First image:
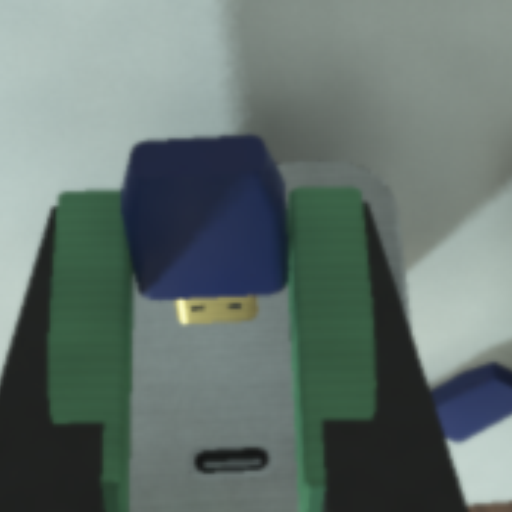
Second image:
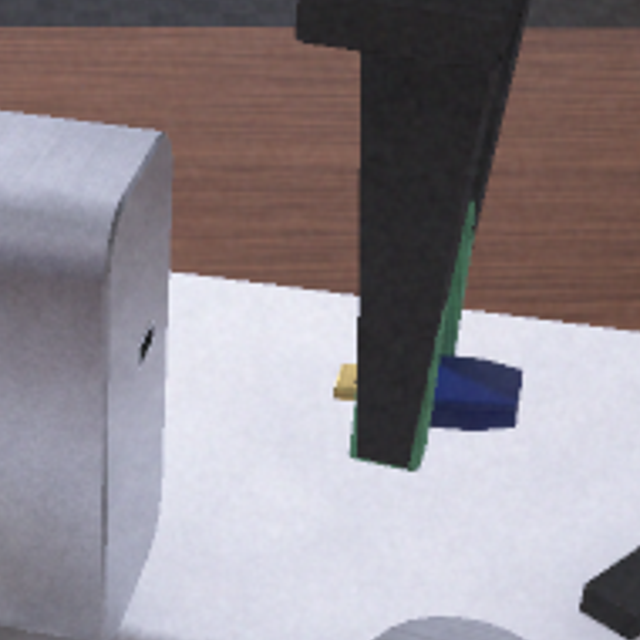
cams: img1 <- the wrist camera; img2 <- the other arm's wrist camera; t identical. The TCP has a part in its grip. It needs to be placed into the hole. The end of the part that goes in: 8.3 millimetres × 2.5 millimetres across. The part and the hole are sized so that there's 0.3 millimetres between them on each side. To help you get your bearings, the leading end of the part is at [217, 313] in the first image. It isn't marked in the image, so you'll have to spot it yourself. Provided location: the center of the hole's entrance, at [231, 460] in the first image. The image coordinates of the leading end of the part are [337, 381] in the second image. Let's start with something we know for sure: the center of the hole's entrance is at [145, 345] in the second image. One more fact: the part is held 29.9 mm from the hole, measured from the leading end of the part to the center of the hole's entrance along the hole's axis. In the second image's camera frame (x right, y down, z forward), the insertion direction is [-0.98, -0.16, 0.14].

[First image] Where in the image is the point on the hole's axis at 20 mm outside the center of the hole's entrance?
[217, 371]
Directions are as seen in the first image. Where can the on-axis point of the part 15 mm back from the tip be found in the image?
[207, 232]
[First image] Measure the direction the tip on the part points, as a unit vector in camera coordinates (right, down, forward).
[0.09, 0.53, 0.84]
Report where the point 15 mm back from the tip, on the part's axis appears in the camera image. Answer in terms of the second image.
[438, 390]
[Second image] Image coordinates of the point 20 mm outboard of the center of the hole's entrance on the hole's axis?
[274, 364]
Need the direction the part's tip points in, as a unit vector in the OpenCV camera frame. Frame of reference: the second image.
[-0.97, -0.11, 0.20]
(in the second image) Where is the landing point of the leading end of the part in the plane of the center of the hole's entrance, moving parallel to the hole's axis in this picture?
[144, 352]
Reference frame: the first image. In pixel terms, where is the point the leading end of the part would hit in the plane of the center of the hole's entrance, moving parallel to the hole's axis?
[238, 454]
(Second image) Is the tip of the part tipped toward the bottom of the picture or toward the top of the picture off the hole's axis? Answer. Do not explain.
down
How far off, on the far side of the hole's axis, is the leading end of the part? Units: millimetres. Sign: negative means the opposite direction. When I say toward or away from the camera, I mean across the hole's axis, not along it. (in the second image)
-0.3
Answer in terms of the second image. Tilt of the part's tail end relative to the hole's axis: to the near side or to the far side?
near side
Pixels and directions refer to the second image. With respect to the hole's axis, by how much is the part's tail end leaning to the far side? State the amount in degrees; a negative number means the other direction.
-3
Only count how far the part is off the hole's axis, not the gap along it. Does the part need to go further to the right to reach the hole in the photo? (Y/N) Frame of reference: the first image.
N
